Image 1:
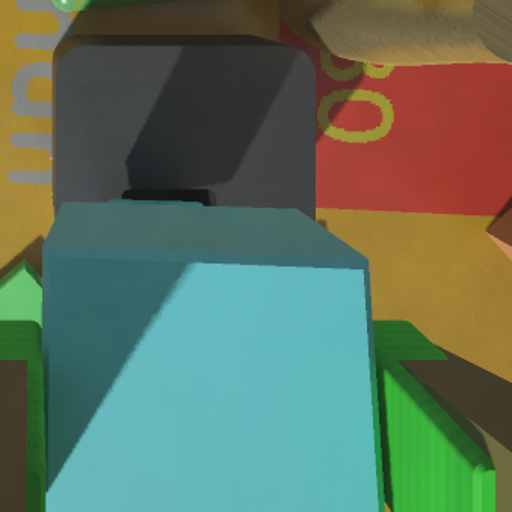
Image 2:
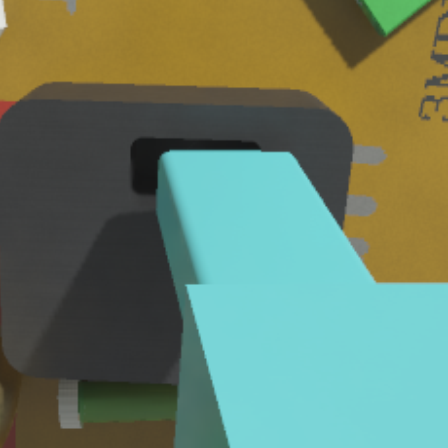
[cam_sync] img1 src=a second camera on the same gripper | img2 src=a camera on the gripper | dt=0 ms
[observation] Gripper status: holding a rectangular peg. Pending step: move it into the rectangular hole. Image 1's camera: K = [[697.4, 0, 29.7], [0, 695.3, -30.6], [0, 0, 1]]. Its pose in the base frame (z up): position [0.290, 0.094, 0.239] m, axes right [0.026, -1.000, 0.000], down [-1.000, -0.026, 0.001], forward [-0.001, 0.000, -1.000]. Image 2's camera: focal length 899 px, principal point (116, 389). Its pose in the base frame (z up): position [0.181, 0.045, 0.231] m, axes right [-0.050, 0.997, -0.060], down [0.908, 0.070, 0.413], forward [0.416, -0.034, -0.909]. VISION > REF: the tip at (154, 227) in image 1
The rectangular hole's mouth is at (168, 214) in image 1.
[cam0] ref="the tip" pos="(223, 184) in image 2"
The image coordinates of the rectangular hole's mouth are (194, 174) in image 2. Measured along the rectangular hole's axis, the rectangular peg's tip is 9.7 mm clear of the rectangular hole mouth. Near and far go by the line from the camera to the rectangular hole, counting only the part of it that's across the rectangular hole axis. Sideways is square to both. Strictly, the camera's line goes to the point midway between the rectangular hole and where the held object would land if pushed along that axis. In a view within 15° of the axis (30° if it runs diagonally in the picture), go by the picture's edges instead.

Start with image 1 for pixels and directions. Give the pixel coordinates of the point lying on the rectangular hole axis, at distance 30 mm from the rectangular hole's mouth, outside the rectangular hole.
(192, 256)

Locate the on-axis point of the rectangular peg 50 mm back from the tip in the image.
(167, 275)

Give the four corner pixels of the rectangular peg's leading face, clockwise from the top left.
(108, 202), (200, 205), (202, 252), (109, 248)

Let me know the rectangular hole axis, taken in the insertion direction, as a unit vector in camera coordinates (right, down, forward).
[0.00, 0.00, 1.00]

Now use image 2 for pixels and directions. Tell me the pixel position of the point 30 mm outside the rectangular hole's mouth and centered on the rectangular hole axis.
(197, 206)

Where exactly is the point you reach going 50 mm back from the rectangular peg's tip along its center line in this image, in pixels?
(273, 300)

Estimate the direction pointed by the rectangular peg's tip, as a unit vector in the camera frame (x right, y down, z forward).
[-0.06, -0.56, 0.83]

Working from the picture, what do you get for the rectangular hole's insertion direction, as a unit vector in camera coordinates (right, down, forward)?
[0.06, -0.41, 0.91]

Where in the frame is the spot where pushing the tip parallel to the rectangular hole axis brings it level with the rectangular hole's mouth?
(221, 175)

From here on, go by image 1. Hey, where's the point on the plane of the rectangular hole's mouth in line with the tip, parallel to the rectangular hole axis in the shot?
(148, 214)

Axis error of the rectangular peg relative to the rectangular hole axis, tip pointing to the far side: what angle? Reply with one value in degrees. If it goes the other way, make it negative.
12

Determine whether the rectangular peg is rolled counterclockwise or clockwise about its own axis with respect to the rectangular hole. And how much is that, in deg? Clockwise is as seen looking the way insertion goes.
0°

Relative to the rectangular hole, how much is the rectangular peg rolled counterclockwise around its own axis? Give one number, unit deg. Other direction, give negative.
0

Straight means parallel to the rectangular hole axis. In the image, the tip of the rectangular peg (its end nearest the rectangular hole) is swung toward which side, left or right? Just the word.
right

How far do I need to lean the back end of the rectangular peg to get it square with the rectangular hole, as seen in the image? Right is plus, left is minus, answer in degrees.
2°
